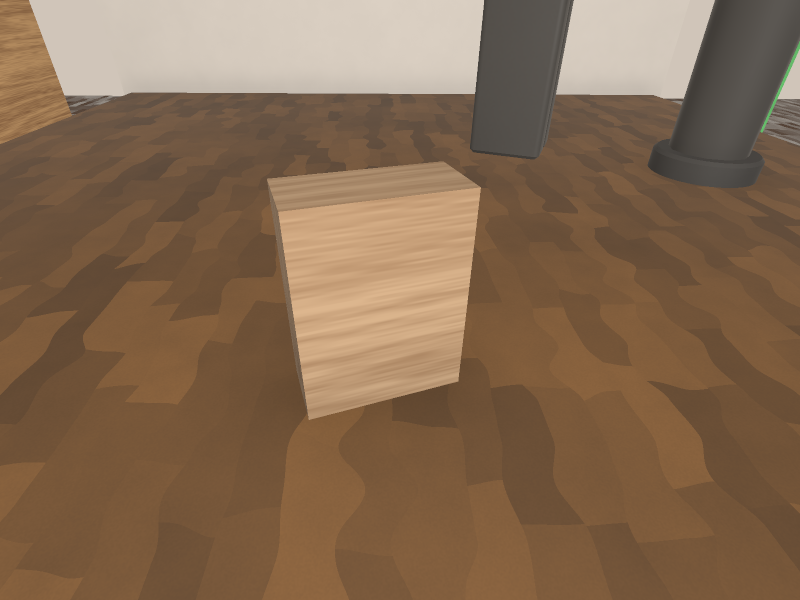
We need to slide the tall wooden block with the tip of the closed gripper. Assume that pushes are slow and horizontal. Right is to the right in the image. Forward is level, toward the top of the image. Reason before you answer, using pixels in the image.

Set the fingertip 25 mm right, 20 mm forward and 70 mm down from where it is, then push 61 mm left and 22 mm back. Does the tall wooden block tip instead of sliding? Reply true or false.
Center of mass: [374, 293]
Path: [531, 286] to [402, 312]
The push is 20 mm up, and the edge of the base is 33 mm past the center of mass.
Tipping takes table friction over about 1.6, and most tables have less.
Answer: false
